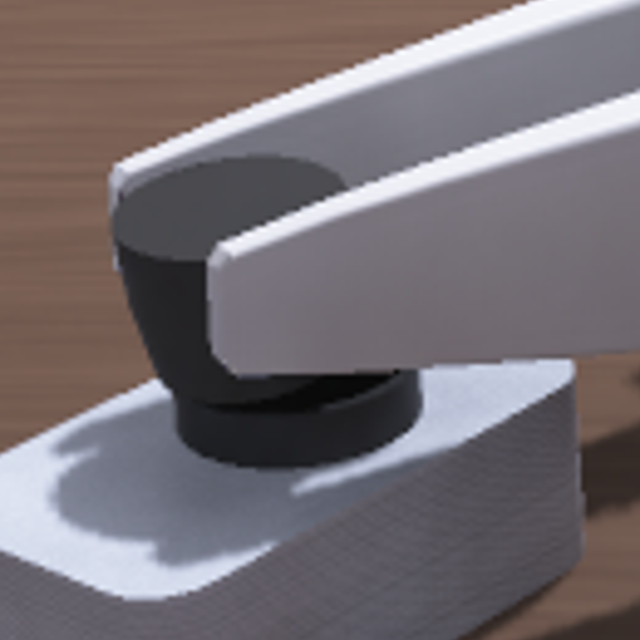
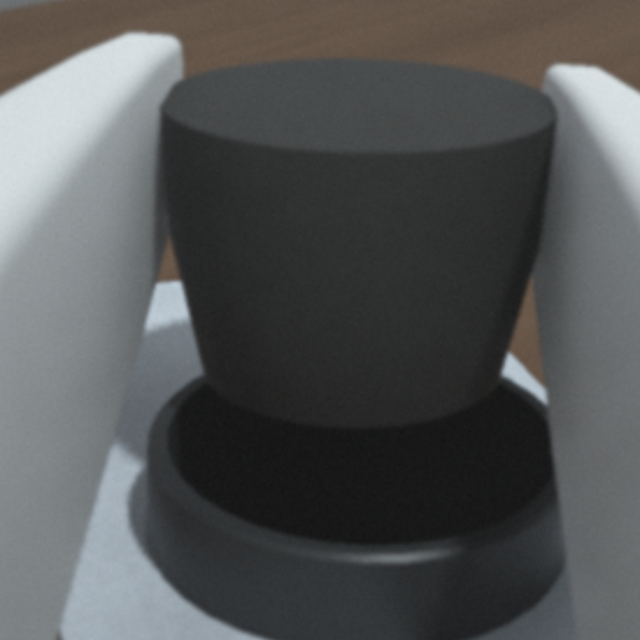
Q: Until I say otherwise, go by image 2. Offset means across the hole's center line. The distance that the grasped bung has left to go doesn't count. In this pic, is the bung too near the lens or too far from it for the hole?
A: Too far
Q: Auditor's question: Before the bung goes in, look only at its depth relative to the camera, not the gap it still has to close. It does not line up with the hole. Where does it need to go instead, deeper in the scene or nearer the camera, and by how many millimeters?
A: Nearer the camera, 8.2 mm
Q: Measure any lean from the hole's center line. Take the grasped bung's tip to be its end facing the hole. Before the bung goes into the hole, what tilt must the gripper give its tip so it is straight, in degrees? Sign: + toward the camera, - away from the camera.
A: -3°
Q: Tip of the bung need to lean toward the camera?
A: No
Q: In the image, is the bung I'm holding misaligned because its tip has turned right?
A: Yes
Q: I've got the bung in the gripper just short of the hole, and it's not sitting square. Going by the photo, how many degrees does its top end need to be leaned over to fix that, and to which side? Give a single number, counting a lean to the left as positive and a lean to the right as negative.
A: -2°
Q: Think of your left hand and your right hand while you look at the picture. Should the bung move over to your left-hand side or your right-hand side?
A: It should move over to the right-hand side.
